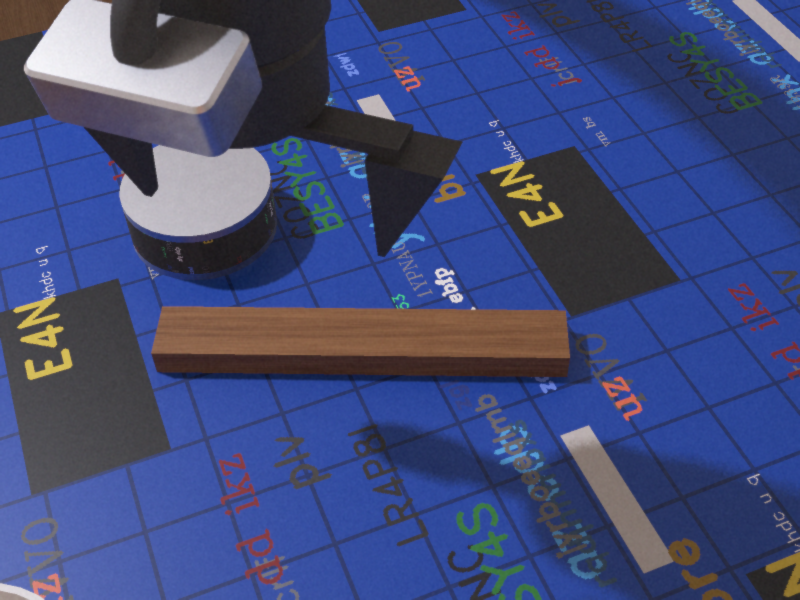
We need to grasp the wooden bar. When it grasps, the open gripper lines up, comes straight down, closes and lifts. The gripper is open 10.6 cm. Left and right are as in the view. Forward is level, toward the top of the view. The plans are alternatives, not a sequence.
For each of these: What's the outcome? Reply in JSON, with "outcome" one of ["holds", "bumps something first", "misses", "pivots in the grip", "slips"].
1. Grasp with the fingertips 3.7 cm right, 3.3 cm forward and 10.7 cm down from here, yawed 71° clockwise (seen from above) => {"outcome": "misses"}
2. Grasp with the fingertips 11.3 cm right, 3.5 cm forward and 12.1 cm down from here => {"outcome": "slips"}
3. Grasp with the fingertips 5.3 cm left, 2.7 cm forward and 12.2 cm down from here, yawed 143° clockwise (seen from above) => {"outcome": "bumps something first"}
